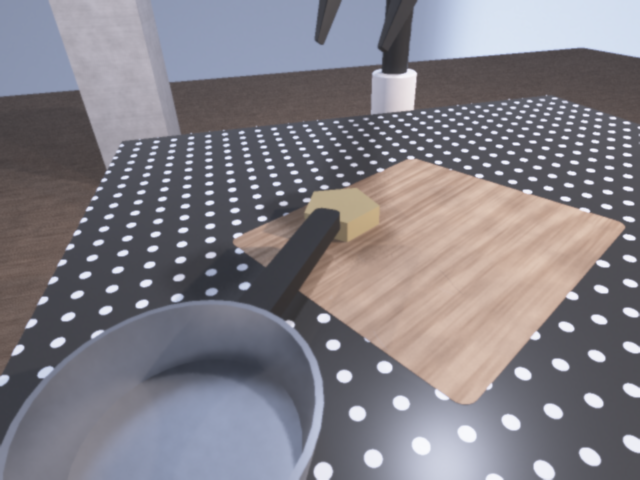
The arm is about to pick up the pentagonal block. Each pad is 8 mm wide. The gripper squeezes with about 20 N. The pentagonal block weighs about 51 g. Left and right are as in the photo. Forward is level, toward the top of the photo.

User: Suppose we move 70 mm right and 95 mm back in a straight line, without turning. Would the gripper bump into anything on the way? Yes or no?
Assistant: No
